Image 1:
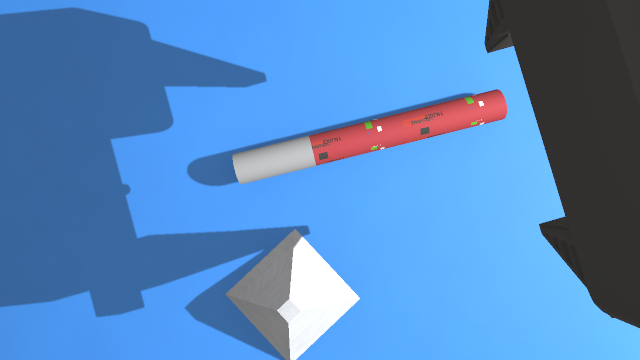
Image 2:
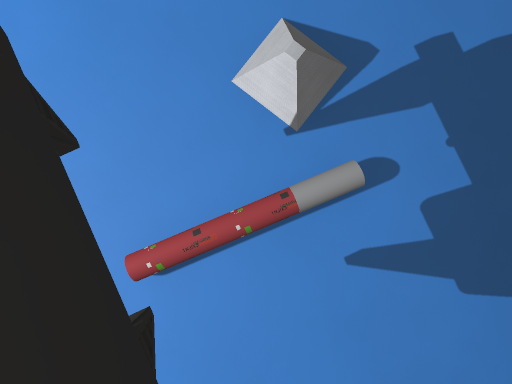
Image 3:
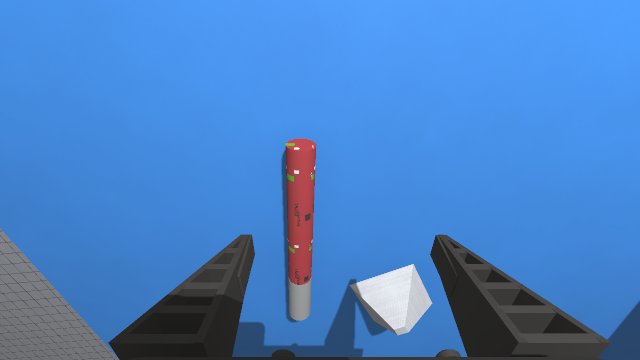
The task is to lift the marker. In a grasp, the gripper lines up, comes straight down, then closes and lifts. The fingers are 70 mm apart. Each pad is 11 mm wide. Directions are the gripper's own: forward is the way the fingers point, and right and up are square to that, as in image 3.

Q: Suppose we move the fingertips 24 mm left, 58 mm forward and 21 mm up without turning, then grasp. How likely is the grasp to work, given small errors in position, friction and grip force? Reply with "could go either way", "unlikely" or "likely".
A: likely

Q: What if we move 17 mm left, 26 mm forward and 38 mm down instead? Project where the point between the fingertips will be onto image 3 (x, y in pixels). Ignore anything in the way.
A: (304, 262)

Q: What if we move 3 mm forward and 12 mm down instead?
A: (341, 260)

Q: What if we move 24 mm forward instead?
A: (339, 208)

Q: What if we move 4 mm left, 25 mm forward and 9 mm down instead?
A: (329, 221)

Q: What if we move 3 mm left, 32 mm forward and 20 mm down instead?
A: (331, 230)
